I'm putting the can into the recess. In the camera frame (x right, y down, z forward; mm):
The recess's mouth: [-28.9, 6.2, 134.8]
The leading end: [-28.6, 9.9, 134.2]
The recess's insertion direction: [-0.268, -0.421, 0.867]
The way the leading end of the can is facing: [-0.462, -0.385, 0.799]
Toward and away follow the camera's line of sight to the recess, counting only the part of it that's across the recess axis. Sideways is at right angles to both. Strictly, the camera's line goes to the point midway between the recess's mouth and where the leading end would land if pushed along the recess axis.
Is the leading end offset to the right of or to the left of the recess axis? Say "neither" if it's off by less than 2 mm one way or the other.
neither
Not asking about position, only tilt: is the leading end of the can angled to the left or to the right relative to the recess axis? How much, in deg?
Left, 12 degrees
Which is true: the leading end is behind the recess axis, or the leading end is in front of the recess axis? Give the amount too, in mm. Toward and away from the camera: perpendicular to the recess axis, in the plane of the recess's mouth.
Behind, 3 mm
